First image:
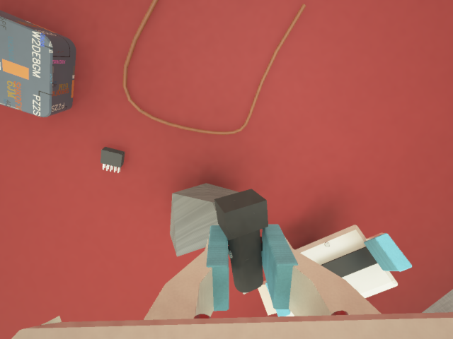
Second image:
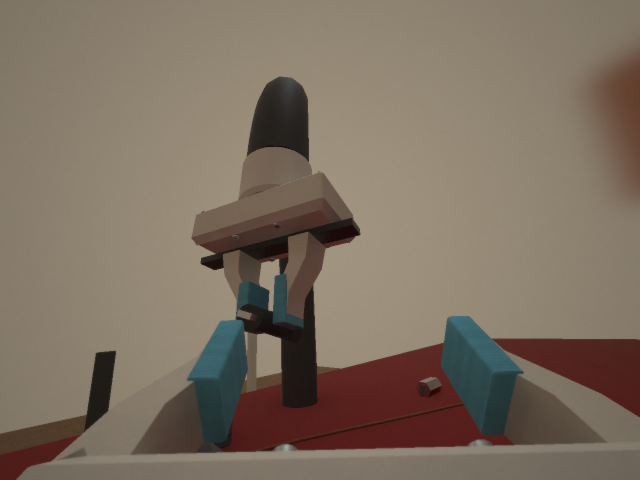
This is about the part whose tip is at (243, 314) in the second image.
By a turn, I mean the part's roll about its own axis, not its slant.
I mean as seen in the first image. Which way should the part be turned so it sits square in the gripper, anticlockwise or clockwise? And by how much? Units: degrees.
19° clockwise
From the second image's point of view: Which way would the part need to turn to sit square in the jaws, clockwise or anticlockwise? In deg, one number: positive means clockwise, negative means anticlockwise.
-19
